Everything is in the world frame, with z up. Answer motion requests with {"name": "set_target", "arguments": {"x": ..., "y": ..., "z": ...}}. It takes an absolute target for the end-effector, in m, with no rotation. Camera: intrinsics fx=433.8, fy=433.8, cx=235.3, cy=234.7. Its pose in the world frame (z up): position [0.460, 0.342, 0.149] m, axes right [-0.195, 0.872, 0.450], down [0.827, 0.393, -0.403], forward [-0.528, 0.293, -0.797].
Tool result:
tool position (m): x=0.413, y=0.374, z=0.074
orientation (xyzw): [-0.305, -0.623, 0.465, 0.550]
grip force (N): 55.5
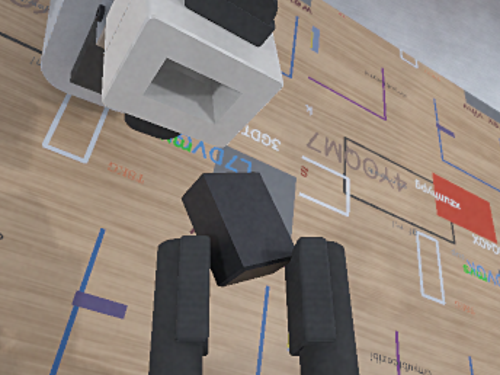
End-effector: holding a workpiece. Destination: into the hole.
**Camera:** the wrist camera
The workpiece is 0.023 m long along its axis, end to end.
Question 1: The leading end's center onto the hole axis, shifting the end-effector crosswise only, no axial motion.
{"name": "set_target", "arguments": {"x": 0.415, "y": 0.364, "z": 0.086}}
